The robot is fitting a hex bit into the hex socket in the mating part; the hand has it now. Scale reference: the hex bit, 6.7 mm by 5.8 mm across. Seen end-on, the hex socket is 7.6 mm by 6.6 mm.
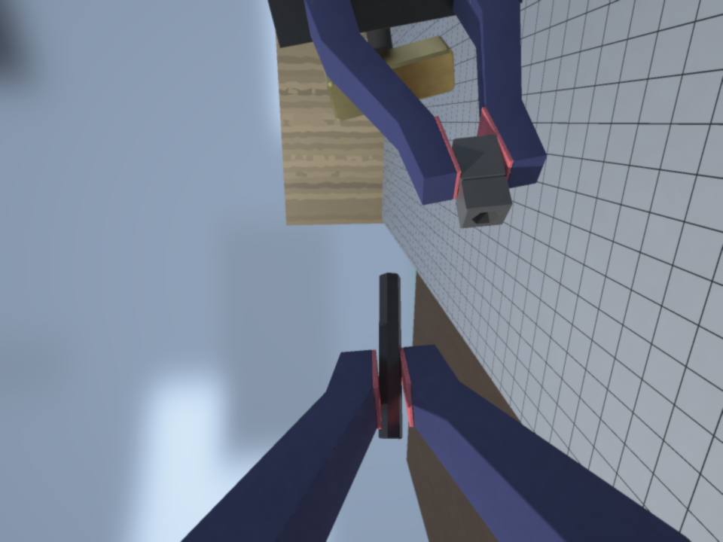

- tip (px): (389, 275)
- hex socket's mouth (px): (485, 217)
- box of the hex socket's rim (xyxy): [472, 211, 498, 223]
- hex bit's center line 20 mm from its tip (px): (390, 340)
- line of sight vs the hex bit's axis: 69°
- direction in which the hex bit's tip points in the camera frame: [0.02, -0.93, 0.37]
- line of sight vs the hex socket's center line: 64°
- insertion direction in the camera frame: [-0.07, -0.93, 0.37]
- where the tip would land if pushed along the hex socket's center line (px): (387, 248)
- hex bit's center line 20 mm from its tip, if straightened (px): (396, 340)
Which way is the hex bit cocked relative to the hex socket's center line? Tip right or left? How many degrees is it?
5° right
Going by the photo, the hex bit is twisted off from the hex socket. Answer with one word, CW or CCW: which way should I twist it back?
CCW
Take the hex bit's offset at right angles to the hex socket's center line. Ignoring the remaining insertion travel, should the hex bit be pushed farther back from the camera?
No.
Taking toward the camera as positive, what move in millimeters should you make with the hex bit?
10.4 mm
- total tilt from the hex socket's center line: 5°
